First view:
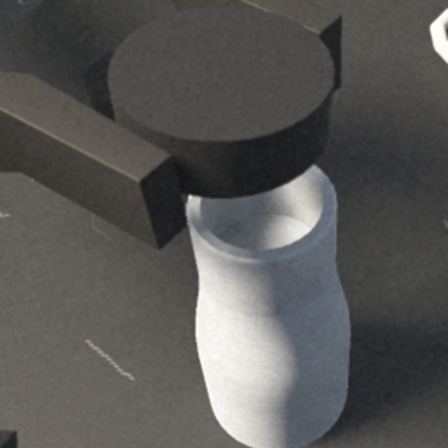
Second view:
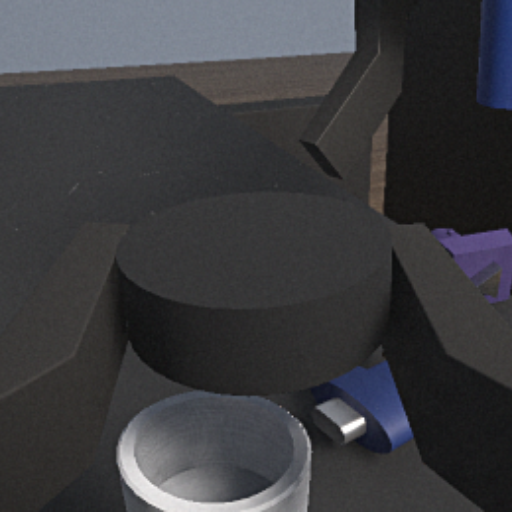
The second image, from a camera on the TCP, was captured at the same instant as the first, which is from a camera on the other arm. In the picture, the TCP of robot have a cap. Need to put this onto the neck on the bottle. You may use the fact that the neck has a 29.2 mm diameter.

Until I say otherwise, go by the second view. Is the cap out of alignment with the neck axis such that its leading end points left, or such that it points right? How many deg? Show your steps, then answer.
Leading end at (258, 317)
10 mm back along its center line: (254, 250)
If it were straight, that would be at (258, 251)
The difference has a component of 4.0 px left
At about 8.06 px/mm, that's 4.0 / 8.06 = 0.5 mm
Its rear end leans asin(0.5 / 10) = 3° that way, so its leading end points right
Final answer: 3° right

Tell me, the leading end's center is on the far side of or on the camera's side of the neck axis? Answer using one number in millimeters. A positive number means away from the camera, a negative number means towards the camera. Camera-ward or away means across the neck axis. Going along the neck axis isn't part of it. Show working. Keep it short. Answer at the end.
The second view: leading end at (258, 317), neck at (213, 445)
The first view: leading end at (226, 124), neck at (261, 201)
Let g be the gap along the axis, d the offset away from the second view's camera, and s the offset to the right in the second view
s ≈ 6.6 mm
In the second view it looks 16.8 mm out along the axis: 0.7 g + 0.71 d - 0.03 s = 16.8
In the first view it looks 13.0 mm out along the axis: 0.67 g - 0.5 d - 0.55 s = 13.0
Solving: g = 24.6 mm, d = -0.3 mm
Final answer: -0.3

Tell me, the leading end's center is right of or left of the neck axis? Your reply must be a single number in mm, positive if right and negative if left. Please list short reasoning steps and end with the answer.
Leading end at (258, 317), neck at (213, 445)
Gap along the axis ≈ 24.5 mm
Pushed straight on, it lands at (258, 446)
Its miss has a component of 44.4 px right
Scale that way ≈ 6.73 px/mm
Offset = 44.4 / 6.73 = 6.6 mm
Final answer: 6.6

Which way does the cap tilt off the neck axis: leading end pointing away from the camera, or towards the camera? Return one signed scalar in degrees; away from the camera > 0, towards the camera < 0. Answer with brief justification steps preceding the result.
Leading end at (258, 317)
10 mm back along its center line: (254, 250)
If it were straight, that would be at (258, 251)
The difference has a component of 0.9 px away from the camera
At about 3.6 px/mm, that's 0.9 / 3.6 = 0.2 mm
Its rear end leans asin(0.2 / 10) = 1° that way, so its leading end points towards the camera
Final answer: -1
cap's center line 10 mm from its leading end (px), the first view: (222, 75)
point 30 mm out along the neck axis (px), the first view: (250, 77)
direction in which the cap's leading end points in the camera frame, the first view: [-0.04, 0.69, 0.73]
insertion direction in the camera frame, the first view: [0.01, 0.67, 0.74]
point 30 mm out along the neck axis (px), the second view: (206, 281)
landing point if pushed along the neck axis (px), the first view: (238, 222)

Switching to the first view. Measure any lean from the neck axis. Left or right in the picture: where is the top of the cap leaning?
Right

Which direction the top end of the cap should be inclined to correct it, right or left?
It should be inclined to the left.
